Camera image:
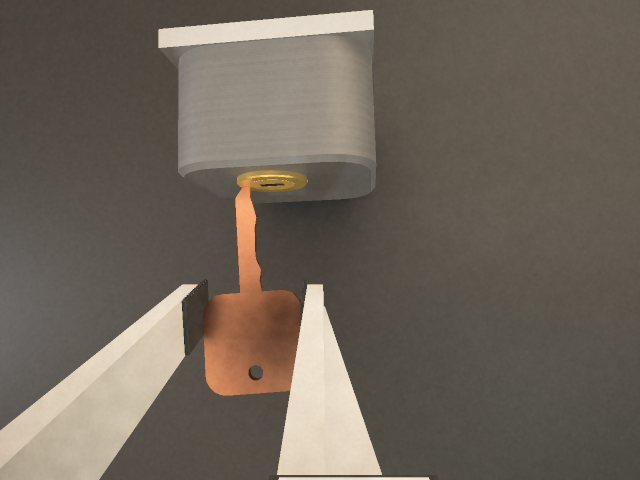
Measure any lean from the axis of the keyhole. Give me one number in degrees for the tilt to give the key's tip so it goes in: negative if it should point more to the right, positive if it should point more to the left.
-2°

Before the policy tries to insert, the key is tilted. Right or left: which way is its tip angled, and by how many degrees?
Left, 2 degrees

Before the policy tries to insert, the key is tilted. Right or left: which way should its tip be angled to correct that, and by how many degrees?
Right, 2 degrees

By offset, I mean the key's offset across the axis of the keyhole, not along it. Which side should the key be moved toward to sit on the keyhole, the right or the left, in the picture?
right

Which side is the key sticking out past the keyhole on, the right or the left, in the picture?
left

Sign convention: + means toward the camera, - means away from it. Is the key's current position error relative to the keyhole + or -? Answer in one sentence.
The error is -.
